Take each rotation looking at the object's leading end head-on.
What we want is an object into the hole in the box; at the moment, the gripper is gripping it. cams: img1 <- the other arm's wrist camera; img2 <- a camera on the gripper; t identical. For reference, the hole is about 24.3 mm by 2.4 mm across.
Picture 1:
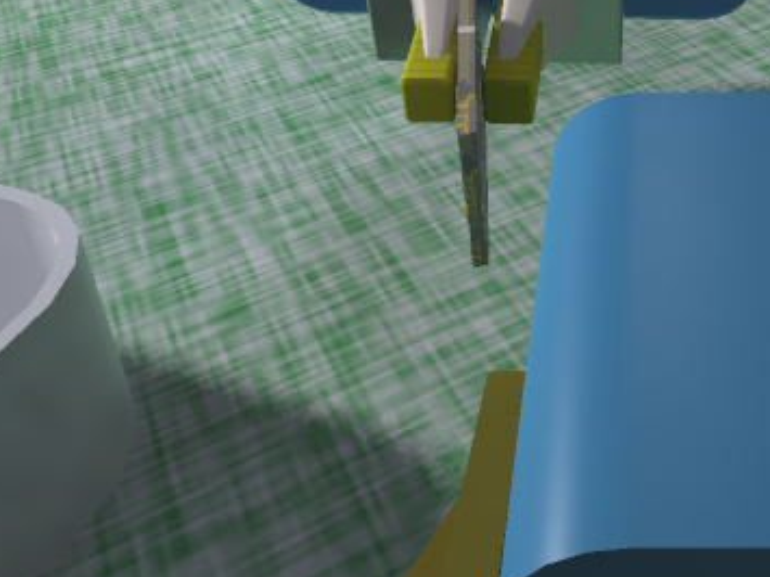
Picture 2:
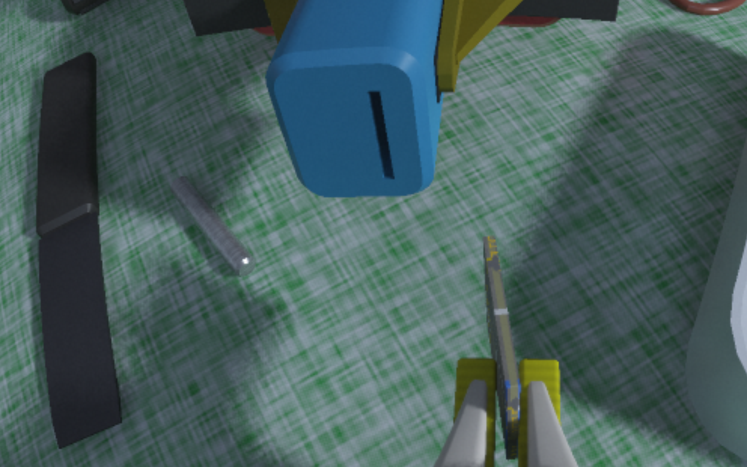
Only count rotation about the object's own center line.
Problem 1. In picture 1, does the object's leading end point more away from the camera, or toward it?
toward
